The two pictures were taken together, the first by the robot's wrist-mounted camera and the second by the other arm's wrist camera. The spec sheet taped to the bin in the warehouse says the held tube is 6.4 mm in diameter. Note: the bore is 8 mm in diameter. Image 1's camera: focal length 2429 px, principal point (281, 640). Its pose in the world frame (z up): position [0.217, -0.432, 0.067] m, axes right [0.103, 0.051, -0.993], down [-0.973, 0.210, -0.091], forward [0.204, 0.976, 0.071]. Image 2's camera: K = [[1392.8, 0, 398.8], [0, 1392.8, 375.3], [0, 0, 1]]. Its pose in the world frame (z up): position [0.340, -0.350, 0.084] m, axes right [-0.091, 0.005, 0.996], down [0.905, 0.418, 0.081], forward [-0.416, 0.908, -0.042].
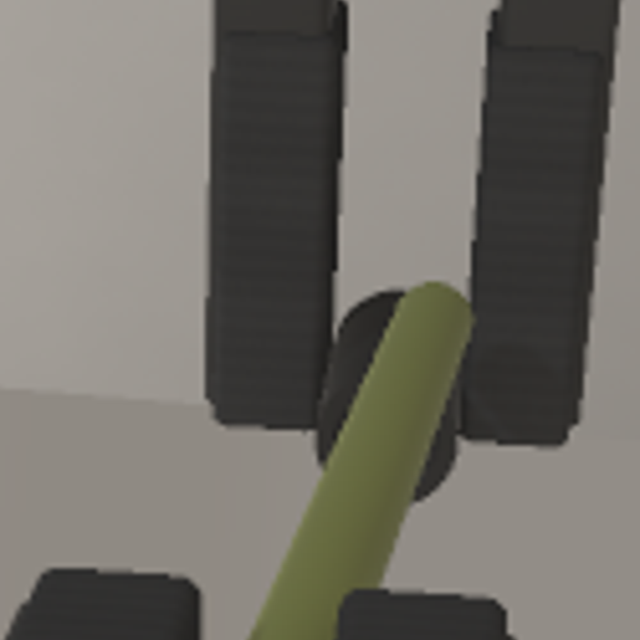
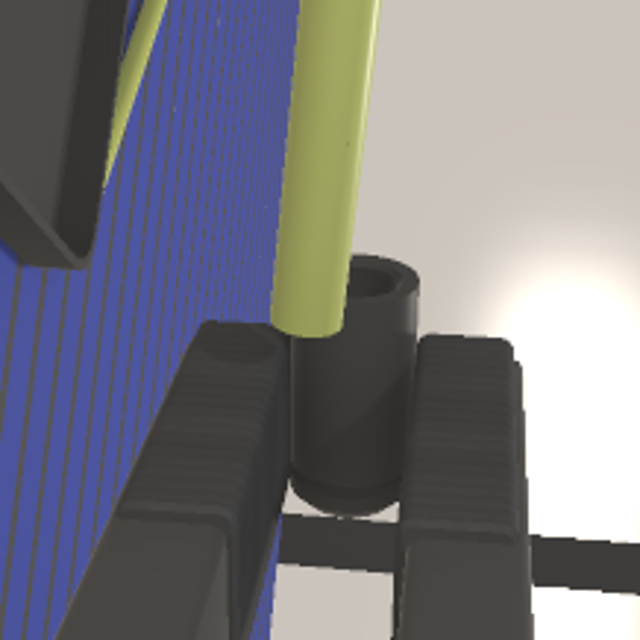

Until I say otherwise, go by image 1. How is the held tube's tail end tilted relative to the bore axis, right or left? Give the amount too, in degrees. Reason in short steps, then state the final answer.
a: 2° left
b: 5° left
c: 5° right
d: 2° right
Tip at (434, 319)
50 mm back along its center line: (337, 560)
If it were straight, that would be at (408, 571)
The difference has a component of 72.0 px left
At about 15.59 px/mm, that's 72.0 / 15.59 = 4.6 mm
Its tail end leans asin(4.6 / 50) = 5° that way, so its tip points right
Final answer: b

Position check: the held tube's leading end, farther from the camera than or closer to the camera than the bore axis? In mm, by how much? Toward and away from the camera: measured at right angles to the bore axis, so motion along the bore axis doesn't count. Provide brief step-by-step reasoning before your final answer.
Image 1: tip at (434, 319), bore at (386, 441)
Image 2: tip at (305, 321), bore at (355, 277)
Let g be the gap along the axis, d the offset away from image 1's camera, and s the offset to the right in image 1
s ≈ 2.8 mm
In image 1 it looks -10.5 mm out along the axis: 0.37 g + 0.93 d - 0.02 s = -10.5
In image 2 it looks -3.9 mm out along the axis: 0.92 g + 0.39 d + 0.05 s = -3.9
Solving: g = 0.4 mm, d = -11.4 mm
Final answer: 11.4 mm closer

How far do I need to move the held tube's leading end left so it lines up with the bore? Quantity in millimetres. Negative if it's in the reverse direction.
2.8
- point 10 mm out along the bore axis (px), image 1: (380, 487)
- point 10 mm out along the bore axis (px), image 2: (357, 177)
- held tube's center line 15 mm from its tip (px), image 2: (323, 158)
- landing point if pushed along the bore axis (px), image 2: (305, 325)
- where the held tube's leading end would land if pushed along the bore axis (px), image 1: (434, 317)

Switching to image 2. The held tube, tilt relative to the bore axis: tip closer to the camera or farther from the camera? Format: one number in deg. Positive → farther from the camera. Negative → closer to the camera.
1
